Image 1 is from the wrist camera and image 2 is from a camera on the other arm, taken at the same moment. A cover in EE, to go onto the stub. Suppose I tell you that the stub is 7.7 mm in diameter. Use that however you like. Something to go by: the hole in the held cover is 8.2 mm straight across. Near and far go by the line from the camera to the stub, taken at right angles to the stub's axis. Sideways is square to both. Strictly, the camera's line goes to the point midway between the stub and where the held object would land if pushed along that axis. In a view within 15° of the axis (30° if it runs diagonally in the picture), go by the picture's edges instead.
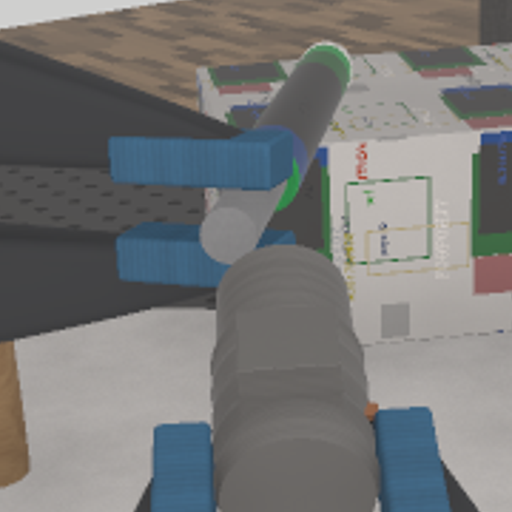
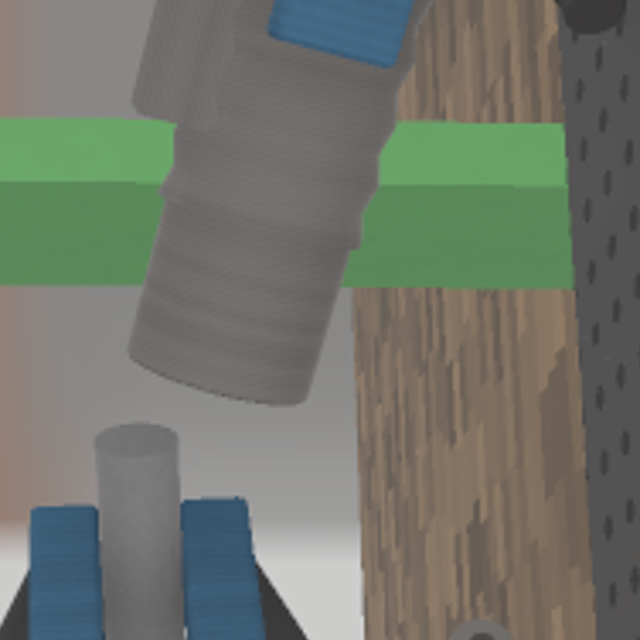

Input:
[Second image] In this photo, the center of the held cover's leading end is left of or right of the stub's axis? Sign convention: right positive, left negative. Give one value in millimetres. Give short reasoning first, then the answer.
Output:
Leading end at [216, 375], stub at [136, 439]
Gap along the axis ≈ 3.0 mm
Pushed straight on, it lands at [217, 404]
Its miss has a component of 81.9 px right
Scale that way ≈ 10.71 px/mm
Offset = 81.9 / 10.71 = 7.6 mm
Answer: 7.6
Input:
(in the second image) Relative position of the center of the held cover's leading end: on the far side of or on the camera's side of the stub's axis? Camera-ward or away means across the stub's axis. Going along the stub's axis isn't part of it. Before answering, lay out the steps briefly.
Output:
The second image: leading end at [216, 375], stub at [136, 439]
The first image: leading end at [282, 300], stub at [228, 235]
Let g be the gap along the axis, d the offset away from the second image's camera, and s the offset to the right in the second image
s ≈ 7.6 mm
In the second image it looks 5.7 mm out along the axis: 0.91 g + 0.4 d - 0.01 s = 5.7
In the first image it looks 10.4 mm across the axis (right is positive): 0.87 d + 0.5 s = 10.4
Solving: g = 3.0 mm, d = 7.6 mm
Answer: far side
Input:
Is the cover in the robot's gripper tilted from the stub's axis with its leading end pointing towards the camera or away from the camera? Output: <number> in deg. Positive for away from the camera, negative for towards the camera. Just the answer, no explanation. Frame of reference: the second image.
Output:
-10
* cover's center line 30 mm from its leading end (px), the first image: [293, 444]
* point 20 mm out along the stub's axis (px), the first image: [203, 278]
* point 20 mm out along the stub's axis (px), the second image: [126, 226]
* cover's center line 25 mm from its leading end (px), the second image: [289, 109]
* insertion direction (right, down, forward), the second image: [0.05, 0.88, 0.47]
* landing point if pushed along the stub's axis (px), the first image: [285, 293]
